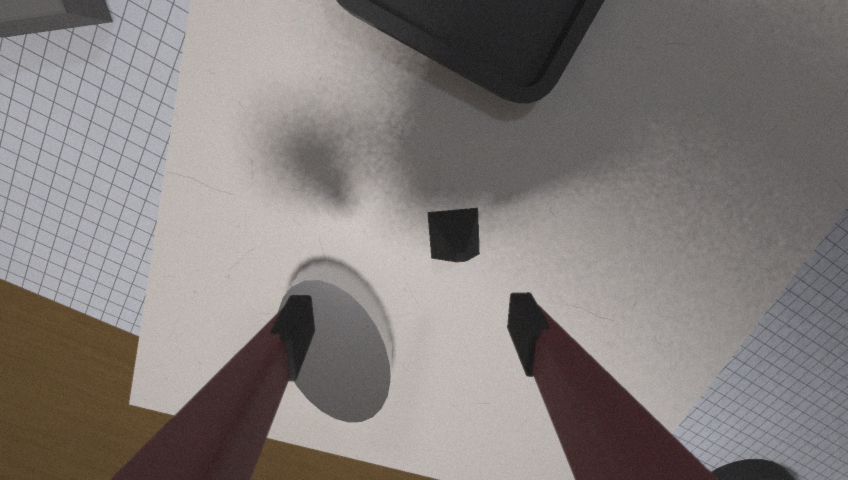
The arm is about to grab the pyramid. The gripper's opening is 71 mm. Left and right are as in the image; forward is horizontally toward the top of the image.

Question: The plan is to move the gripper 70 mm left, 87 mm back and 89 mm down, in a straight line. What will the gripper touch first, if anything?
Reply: The oval steel block

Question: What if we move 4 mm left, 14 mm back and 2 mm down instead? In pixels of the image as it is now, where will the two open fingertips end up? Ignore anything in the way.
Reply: (306, 342) and (492, 340)

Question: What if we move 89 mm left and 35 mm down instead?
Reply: (126, 274) and (290, 273)

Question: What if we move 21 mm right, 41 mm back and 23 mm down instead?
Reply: (379, 364) and (534, 361)

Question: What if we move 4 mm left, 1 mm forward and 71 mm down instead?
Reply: (335, 239) and (470, 238)

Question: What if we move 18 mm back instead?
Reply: (318, 355) and (504, 352)

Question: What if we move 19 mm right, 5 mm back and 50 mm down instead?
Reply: (378, 267) and (523, 265)

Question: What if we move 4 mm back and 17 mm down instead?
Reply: (323, 299) and (498, 297)
